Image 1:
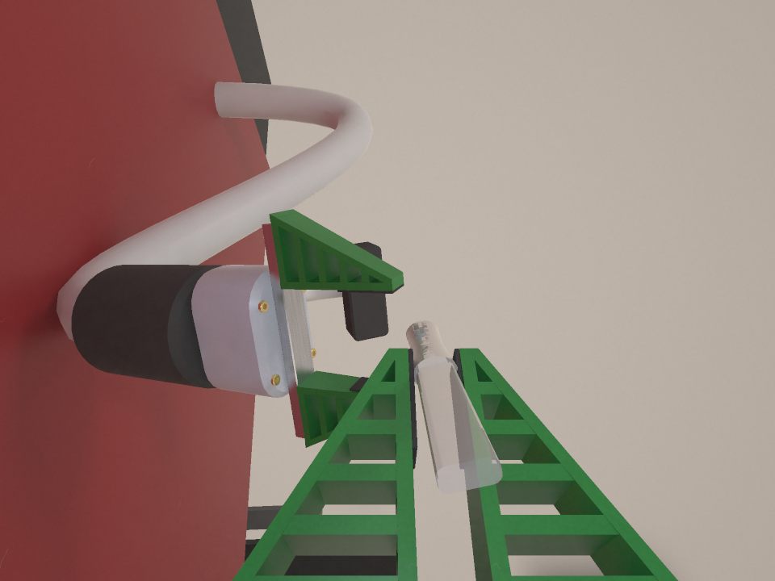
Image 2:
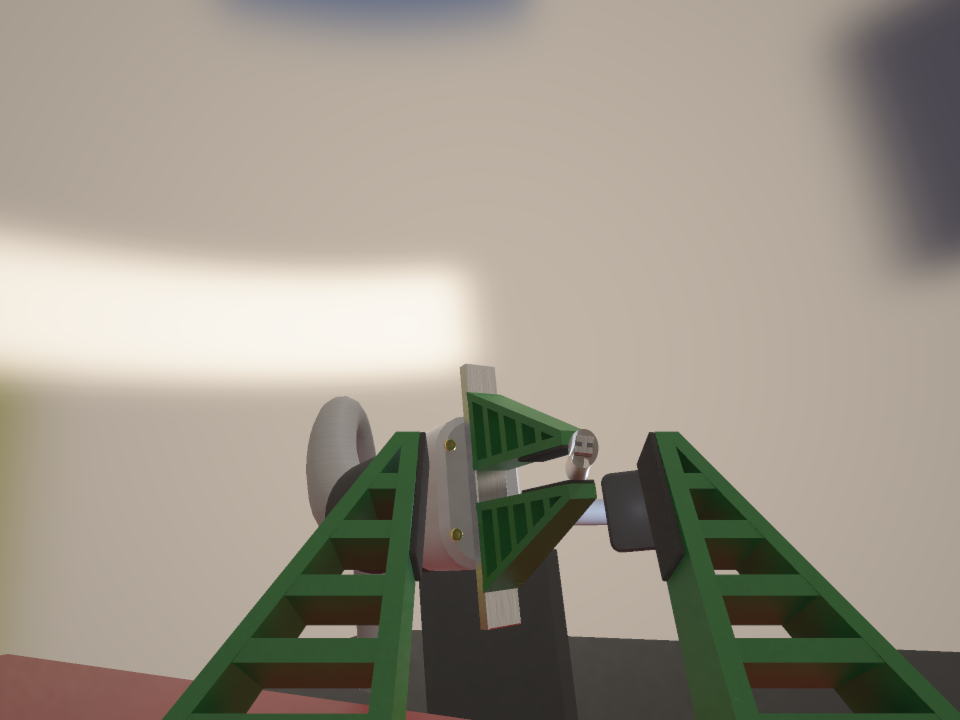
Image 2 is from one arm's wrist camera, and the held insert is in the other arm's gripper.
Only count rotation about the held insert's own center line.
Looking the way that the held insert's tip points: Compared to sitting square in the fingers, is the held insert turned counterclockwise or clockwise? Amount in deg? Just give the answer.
counterclockwise, 13.2°
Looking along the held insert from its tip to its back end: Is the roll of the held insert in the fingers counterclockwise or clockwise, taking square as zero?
clockwise
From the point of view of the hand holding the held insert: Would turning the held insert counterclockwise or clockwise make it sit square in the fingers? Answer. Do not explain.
clockwise
